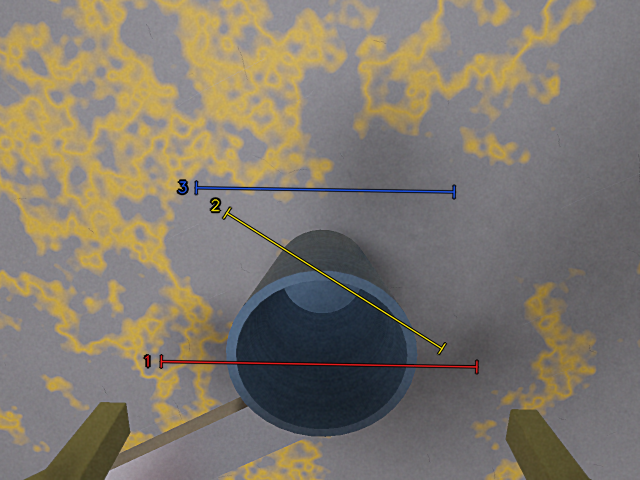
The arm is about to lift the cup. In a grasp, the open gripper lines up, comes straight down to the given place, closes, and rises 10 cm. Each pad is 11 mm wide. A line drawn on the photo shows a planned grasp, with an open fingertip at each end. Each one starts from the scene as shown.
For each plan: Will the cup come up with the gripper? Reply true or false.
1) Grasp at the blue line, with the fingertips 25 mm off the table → false
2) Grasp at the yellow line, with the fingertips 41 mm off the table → true
